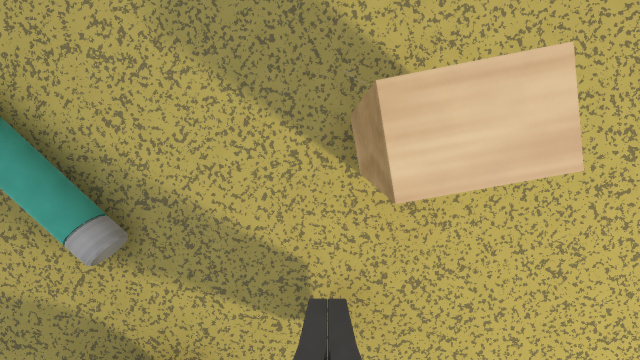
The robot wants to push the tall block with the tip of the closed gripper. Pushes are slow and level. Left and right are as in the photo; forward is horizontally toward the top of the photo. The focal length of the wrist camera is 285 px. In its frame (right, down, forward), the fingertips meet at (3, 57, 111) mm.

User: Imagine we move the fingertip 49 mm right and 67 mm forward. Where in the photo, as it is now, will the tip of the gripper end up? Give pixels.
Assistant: (463, 152)

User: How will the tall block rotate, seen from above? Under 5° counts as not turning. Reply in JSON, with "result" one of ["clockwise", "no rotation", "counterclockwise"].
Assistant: {"result": "counterclockwise"}

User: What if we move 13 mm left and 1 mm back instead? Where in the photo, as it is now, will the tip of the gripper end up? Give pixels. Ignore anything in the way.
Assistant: (293, 326)

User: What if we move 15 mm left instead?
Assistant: (289, 324)

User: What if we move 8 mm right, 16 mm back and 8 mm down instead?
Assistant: (346, 349)
